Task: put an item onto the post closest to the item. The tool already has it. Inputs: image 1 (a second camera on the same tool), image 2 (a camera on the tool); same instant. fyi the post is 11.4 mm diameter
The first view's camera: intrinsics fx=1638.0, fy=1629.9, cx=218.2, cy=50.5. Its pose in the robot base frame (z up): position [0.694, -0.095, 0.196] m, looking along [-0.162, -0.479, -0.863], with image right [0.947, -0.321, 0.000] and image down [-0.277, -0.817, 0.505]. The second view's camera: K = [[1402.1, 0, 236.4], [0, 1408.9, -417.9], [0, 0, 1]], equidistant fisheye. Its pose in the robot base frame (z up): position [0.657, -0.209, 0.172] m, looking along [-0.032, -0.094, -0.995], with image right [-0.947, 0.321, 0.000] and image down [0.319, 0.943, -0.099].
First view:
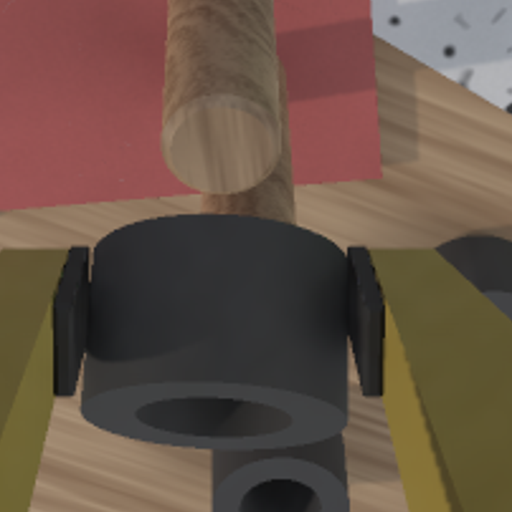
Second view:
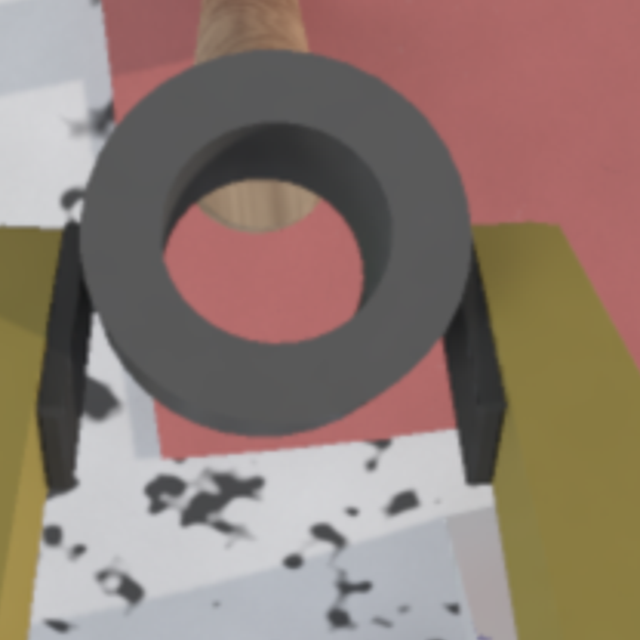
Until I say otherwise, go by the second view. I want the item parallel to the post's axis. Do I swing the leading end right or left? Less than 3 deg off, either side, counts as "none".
right

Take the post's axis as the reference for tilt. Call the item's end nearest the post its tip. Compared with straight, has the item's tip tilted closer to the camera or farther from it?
Farther from the camera.

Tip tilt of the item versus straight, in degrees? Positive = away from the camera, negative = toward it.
+33°

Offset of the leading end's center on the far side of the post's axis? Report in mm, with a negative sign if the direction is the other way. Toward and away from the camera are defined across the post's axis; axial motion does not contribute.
1

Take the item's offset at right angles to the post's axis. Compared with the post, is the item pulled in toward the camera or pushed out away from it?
Pushed out
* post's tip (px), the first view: [221, 150]
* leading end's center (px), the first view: [220, 258]
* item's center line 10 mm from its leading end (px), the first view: [215, 375]
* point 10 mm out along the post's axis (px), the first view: [221, 213]
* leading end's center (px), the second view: [262, 273]
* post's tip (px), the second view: [257, 168]
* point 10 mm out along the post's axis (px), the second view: [259, 212]
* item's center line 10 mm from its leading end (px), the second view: [273, 243]
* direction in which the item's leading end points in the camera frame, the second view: [-0.04, 0.62, 0.78]
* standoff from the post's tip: 18 mm
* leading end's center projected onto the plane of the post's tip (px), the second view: [258, 183]
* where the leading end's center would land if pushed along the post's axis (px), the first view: [220, 139]
